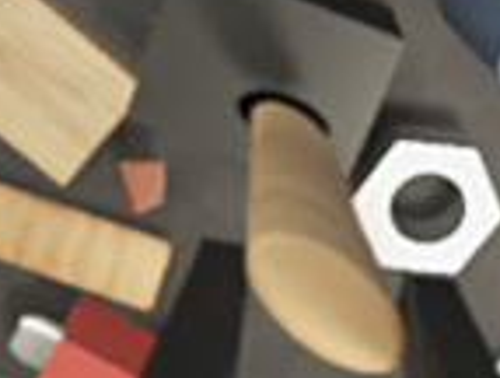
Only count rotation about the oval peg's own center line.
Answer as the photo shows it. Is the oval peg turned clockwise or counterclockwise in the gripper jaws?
Clockwise
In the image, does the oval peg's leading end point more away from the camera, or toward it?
Away
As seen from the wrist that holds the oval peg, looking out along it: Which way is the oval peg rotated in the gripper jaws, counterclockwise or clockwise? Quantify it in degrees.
Clockwise, 32°
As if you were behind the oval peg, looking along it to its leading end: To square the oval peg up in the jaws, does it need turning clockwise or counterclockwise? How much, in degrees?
Counterclockwise, 32°
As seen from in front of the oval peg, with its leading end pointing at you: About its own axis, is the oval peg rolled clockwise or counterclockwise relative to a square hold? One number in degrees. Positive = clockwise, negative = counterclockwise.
-32
